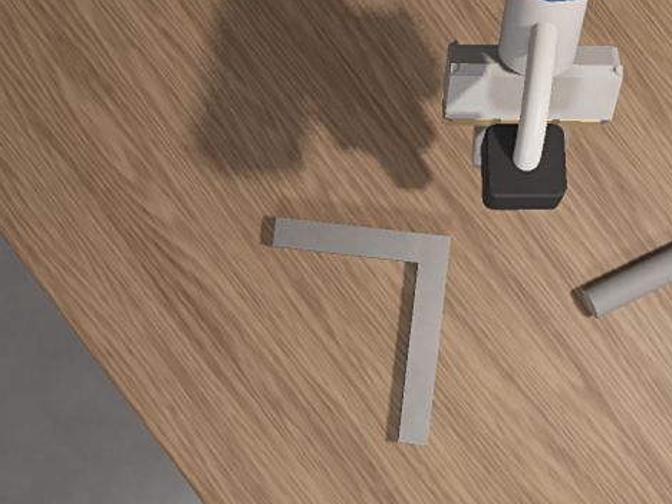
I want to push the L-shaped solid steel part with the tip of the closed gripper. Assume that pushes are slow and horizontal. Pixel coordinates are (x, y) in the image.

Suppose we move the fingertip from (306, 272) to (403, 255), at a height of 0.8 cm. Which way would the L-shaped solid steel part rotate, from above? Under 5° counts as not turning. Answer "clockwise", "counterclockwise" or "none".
clockwise

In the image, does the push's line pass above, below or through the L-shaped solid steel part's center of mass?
Above it

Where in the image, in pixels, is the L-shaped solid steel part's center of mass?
(392, 298)
